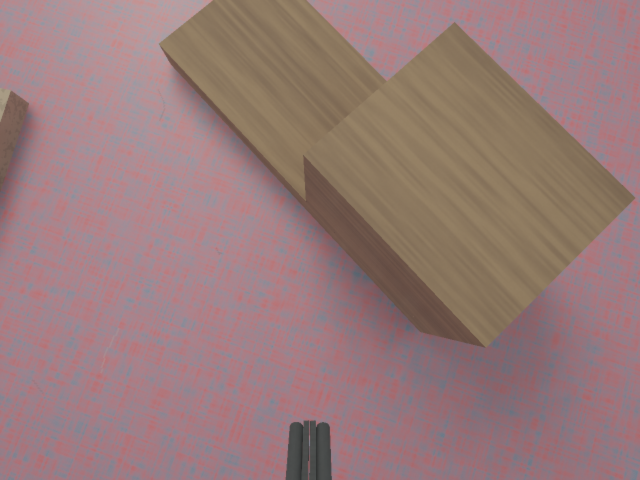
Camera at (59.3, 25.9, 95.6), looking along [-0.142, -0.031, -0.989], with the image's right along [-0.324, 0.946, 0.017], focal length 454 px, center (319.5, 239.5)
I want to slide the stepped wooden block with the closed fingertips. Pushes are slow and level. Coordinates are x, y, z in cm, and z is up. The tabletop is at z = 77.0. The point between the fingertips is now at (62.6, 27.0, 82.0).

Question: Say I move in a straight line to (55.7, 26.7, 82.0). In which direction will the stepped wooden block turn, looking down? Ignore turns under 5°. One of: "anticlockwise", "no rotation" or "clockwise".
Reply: no rotation

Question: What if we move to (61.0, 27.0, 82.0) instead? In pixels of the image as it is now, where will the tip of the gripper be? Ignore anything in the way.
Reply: (328, 375)

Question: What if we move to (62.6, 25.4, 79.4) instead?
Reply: (265, 395)

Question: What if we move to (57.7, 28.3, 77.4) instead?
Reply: (382, 289)

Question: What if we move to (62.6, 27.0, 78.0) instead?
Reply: (310, 403)
